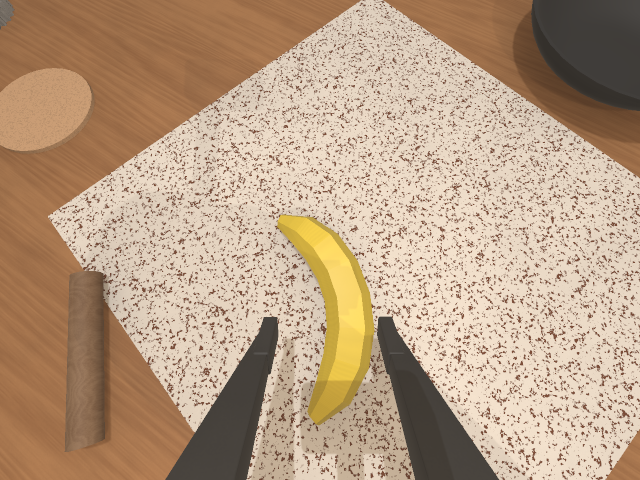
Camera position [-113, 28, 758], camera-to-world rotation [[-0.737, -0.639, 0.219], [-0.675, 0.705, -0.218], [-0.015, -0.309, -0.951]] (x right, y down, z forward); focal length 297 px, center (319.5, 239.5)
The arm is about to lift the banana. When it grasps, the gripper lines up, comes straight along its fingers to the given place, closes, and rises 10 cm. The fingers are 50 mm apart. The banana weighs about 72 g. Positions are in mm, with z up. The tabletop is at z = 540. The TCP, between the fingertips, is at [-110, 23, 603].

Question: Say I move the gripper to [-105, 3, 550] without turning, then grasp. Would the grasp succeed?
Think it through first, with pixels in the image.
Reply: Open fingertips: [305, 300] and [377, 300]
Their height above the table: 10 mm
Way in: clear.
The fingers overlap it by 26 mm from their tips.
Width at the pads: 32 mm
Once gripped, the pads press on it about 15° from head-on.
Weight: about 72 g
Center of mass: [334, 300]
The pads can hold that.
Answer: Yes.

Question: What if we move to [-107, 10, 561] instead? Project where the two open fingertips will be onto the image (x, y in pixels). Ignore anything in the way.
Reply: [298, 308] and [375, 308]

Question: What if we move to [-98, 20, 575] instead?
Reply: [274, 308] and [357, 308]

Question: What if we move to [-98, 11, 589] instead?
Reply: [281, 295] and [369, 294]

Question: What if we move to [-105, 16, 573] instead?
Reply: [287, 312] and [369, 312]
